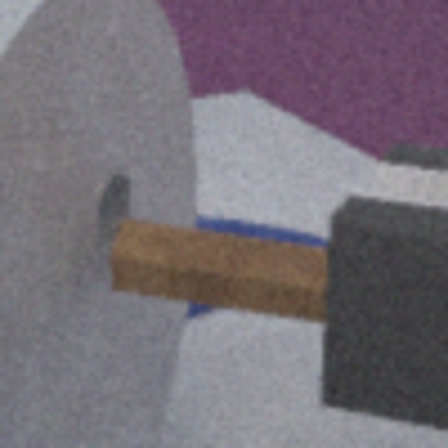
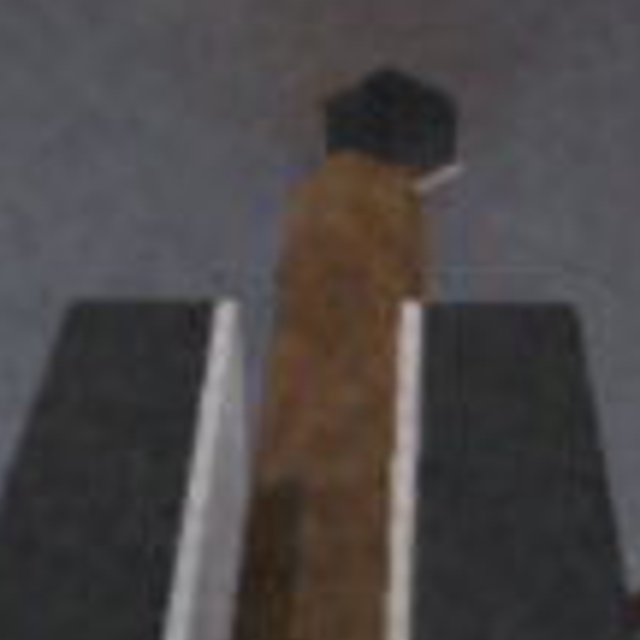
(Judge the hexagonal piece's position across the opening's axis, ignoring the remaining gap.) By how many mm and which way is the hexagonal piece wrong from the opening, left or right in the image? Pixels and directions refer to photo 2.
1.8 mm left
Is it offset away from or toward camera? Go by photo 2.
Away
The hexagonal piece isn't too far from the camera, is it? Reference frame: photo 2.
Yes, it is.
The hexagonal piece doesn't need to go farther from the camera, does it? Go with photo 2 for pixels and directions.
No, it doesn't.
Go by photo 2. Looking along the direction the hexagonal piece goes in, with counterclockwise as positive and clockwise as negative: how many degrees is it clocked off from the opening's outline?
12°
